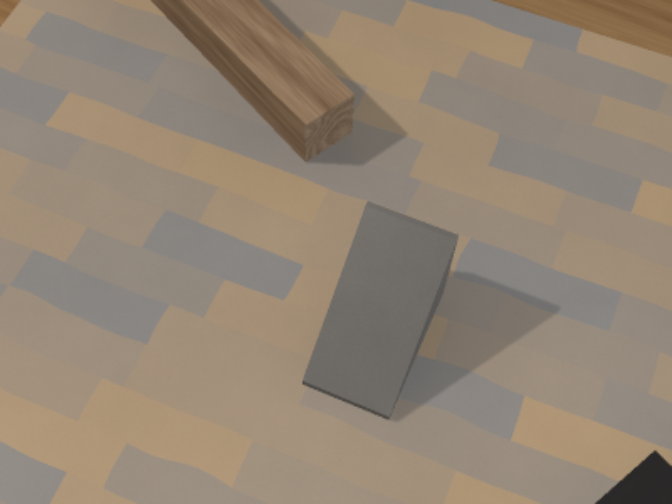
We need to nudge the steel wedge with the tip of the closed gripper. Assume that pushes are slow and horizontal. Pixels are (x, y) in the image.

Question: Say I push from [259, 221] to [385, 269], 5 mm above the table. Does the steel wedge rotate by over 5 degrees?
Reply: Yes
